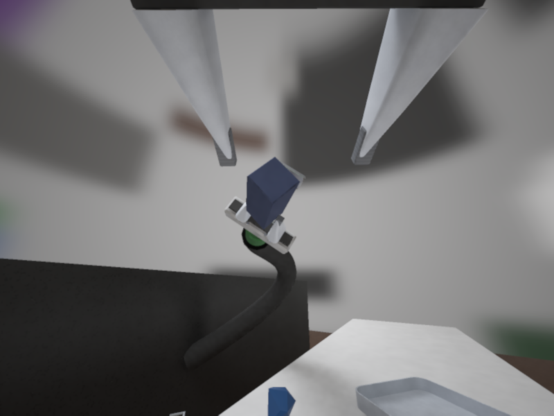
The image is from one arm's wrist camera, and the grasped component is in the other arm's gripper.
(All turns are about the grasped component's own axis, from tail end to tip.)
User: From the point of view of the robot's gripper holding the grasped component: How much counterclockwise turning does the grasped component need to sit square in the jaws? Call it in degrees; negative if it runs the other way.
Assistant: -14.8
